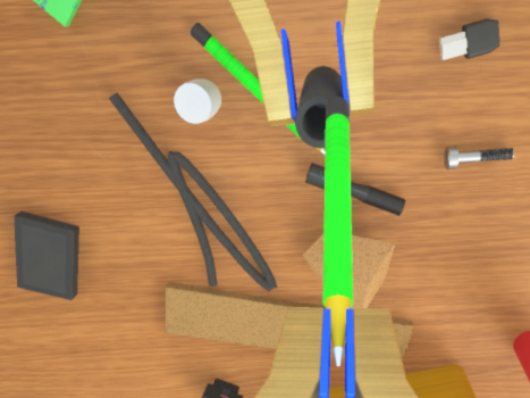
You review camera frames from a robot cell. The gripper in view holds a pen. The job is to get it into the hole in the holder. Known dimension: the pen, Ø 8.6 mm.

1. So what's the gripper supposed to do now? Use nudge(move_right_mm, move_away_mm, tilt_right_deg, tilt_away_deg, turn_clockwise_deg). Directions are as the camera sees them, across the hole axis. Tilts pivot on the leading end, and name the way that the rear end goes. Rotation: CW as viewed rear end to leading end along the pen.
nudge(-6.1, 7.6, -3, -20, 0)
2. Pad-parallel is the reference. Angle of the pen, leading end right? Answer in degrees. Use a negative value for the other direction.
-1.0
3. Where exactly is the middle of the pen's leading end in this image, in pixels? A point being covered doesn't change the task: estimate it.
(337, 105)
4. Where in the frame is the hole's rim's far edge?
(318, 140)
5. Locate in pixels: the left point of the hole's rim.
(303, 121)
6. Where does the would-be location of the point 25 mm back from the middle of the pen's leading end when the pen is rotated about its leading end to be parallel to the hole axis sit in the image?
(336, 126)
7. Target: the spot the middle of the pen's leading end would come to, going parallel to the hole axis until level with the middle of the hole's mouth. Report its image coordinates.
(337, 103)
